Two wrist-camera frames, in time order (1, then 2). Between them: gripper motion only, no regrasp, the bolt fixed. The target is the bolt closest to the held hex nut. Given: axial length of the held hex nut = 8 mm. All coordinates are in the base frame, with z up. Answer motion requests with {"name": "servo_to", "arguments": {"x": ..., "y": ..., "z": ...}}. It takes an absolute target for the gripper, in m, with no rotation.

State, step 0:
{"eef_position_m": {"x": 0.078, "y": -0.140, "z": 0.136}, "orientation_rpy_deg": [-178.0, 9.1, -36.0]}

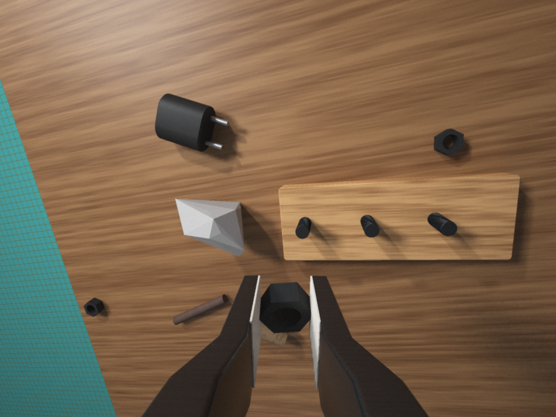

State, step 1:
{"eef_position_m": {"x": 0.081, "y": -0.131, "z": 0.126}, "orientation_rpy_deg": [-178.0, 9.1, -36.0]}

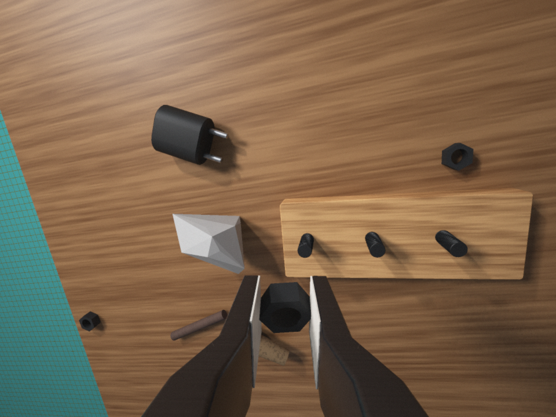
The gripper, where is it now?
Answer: {"x": 0.081, "y": -0.131, "z": 0.126}
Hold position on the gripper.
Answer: {"name": "servo_to", "arguments": {"x": 0.081, "y": -0.131, "z": 0.126}}
